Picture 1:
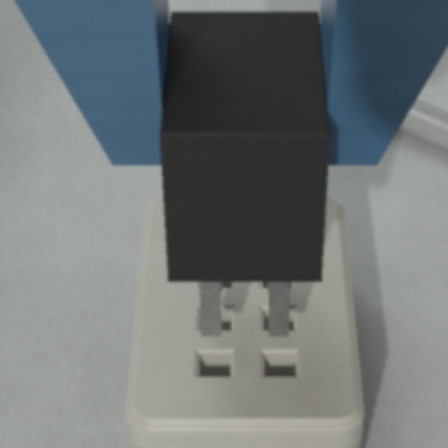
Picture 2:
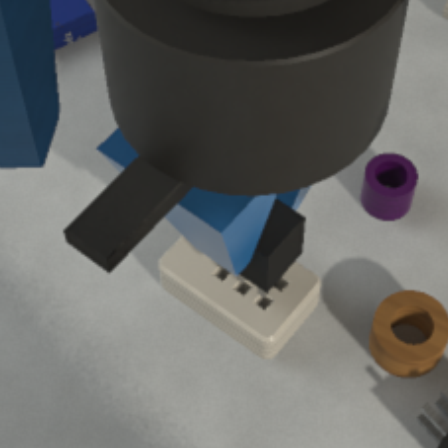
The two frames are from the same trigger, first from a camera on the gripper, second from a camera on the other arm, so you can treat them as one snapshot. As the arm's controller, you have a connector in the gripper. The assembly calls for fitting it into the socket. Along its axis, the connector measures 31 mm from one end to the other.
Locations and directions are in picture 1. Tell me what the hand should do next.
It's lined up and straight, so push it straight in.
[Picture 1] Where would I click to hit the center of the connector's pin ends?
(244, 285)
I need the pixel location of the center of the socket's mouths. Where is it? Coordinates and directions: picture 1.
(247, 317)
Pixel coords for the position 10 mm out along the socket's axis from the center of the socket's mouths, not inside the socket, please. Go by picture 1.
(247, 258)
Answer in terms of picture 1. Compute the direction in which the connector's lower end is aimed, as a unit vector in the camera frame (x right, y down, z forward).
[0.00, 0.75, 0.66]
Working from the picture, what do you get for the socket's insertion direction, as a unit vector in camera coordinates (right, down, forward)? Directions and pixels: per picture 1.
[0.00, 0.75, 0.67]
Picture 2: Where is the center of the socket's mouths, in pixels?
(250, 277)
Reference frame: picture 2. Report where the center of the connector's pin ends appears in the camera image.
(250, 269)
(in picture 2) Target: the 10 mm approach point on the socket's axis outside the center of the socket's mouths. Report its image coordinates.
(251, 261)
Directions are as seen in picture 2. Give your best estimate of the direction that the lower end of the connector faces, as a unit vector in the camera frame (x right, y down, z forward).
[-0.03, 0.50, 0.87]
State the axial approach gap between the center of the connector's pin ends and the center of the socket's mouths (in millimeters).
5.5 mm
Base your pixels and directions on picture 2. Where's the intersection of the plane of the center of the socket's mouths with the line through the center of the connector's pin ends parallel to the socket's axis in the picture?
(250, 278)
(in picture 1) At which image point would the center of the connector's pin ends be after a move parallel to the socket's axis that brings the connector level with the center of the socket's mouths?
(244, 317)
